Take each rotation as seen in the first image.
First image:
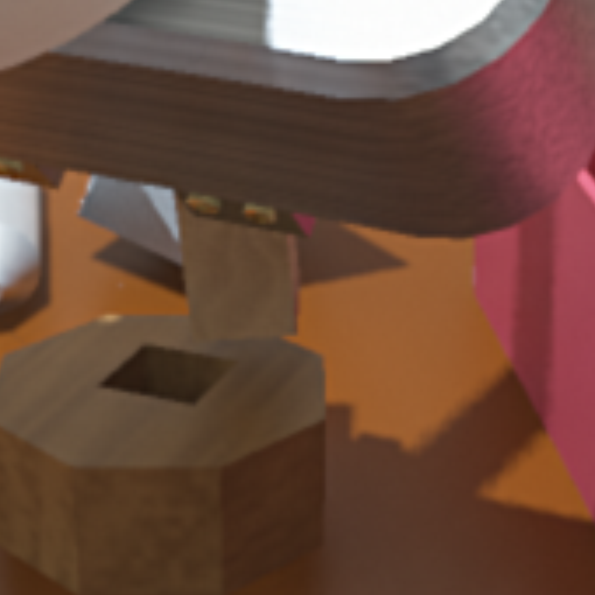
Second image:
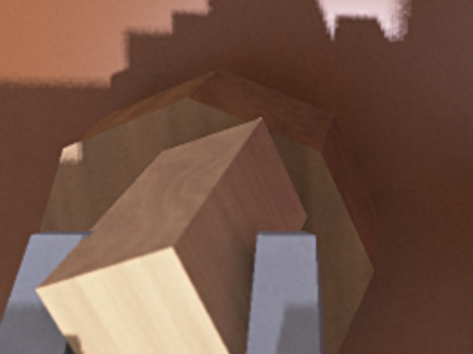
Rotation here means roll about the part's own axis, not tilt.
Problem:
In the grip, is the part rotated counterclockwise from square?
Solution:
yes
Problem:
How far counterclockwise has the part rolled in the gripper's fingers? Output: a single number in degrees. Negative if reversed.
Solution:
21
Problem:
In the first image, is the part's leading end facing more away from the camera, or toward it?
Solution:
away
